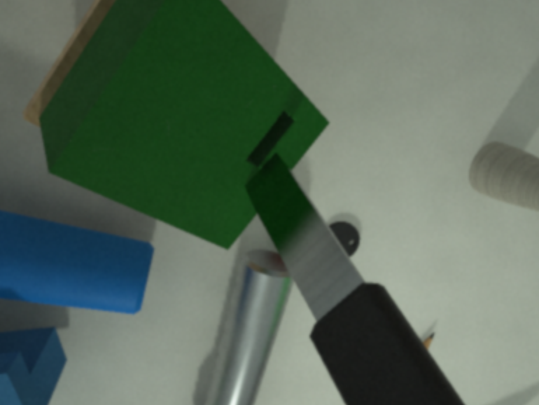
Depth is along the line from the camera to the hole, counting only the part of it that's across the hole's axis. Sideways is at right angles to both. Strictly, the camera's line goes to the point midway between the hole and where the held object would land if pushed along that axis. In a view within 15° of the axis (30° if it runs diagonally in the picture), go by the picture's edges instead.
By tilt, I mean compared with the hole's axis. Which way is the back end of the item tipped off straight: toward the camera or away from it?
The back end is tipped away from the camera.
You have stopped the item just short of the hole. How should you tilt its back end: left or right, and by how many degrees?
Right, 9°
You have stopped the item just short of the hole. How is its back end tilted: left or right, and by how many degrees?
Left, 9°
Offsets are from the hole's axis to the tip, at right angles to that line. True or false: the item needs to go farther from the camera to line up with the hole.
False
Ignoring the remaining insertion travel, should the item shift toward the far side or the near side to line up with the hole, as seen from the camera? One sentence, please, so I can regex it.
It should shift toward the near side.
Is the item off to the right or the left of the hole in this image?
The left
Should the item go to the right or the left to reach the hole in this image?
The right
